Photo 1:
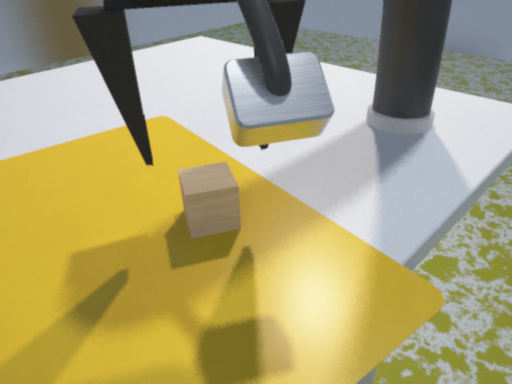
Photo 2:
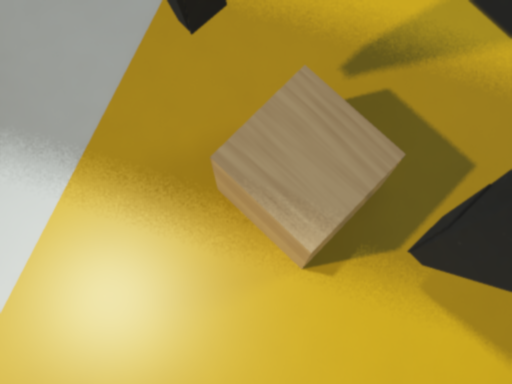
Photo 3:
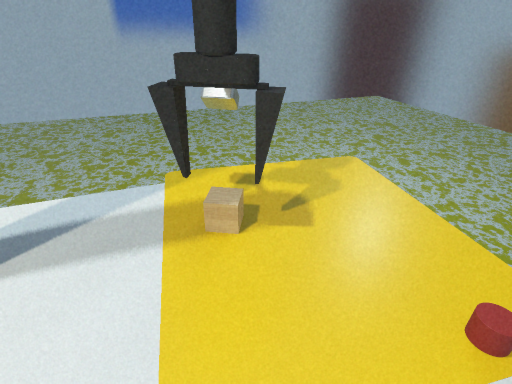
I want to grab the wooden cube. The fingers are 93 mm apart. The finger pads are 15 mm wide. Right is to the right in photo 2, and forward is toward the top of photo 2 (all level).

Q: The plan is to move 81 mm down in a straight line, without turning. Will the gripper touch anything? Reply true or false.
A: true
